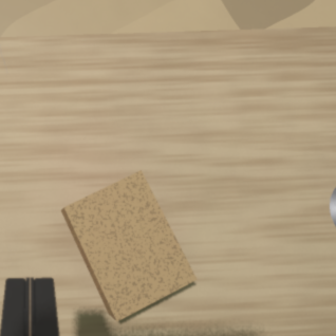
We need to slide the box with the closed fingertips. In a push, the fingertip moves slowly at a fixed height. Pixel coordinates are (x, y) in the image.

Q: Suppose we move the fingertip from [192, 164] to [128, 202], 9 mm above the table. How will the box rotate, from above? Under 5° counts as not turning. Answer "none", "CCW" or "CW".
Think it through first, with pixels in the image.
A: In the image, it goes mostly left.
The center of mass is at [124, 242].
The push's line passes above the center of mass.
Pushing left, above the center of mass, turns it counterclockwise.
Answer: CCW
